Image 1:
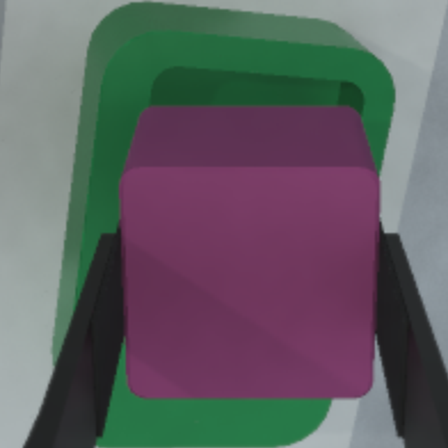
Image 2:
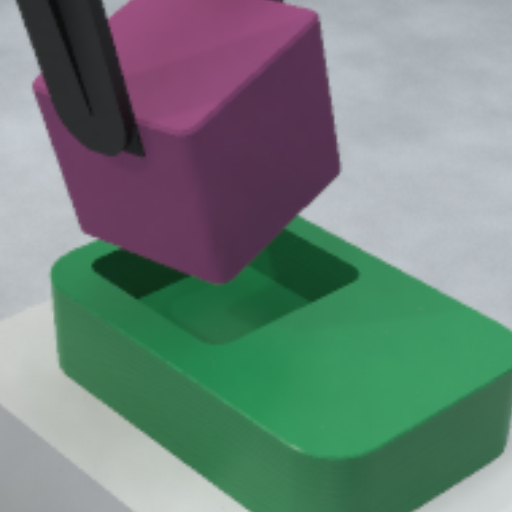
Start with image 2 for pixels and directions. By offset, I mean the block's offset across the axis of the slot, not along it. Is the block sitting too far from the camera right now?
No

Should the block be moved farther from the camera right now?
Yes

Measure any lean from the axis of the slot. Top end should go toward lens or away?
away

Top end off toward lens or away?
toward

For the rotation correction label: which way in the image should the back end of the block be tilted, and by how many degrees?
Right, 11.2°

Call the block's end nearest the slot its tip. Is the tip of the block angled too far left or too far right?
Too far right

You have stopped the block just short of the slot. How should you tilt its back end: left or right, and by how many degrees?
Right, 11.2°

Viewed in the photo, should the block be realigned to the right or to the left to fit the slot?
Right

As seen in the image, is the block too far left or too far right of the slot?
Too far left

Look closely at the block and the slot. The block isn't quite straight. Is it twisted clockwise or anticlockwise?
anticlockwise

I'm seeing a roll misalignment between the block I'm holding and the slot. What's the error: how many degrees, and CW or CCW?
9.1° CCW

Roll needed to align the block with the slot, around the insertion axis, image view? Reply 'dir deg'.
cw 9.1
